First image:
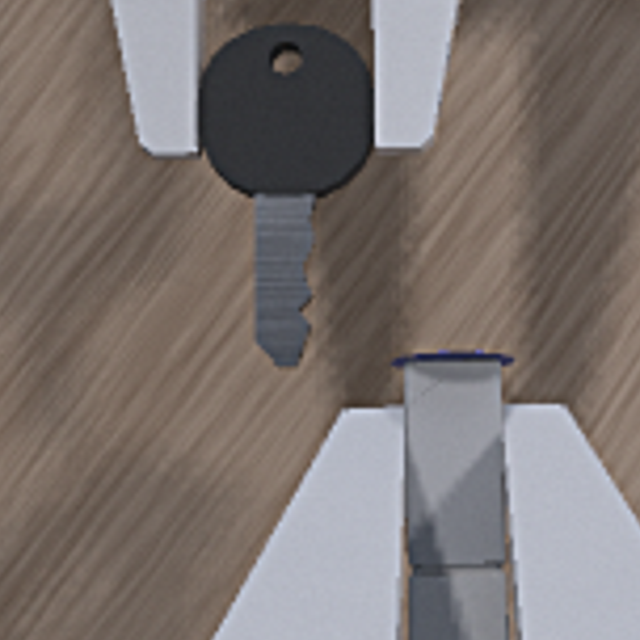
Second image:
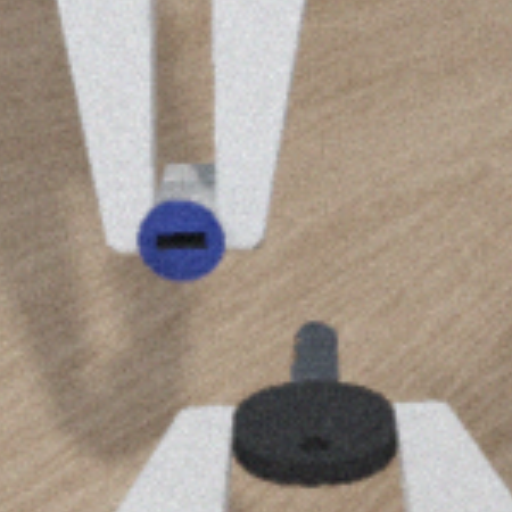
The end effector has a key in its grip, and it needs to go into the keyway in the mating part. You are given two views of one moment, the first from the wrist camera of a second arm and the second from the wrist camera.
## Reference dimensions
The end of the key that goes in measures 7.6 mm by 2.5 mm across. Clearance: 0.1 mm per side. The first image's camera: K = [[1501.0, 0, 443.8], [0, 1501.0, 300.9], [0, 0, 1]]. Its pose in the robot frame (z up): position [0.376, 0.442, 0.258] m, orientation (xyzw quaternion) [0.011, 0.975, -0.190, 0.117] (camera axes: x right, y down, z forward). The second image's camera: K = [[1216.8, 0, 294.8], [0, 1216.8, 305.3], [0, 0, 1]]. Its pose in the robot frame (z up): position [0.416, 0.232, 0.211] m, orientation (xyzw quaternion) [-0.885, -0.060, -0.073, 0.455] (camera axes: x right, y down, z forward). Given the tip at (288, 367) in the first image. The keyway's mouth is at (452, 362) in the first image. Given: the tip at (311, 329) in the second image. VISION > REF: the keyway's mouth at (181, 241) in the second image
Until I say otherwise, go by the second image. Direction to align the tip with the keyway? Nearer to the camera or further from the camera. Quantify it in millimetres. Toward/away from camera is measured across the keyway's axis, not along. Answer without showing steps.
Nearer, 11.7 mm
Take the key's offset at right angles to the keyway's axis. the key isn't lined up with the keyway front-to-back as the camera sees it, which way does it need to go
forward, toward the camera
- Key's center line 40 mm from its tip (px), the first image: (287, 45)
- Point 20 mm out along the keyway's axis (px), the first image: (448, 183)
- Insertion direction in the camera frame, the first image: [0.02, 0.98, -0.19]
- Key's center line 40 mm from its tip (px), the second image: (315, 465)
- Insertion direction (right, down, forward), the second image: [0.00, -0.41, 0.91]
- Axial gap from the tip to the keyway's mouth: 2.1 mm
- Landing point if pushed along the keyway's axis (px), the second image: (311, 323)
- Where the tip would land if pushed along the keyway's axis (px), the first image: (288, 384)
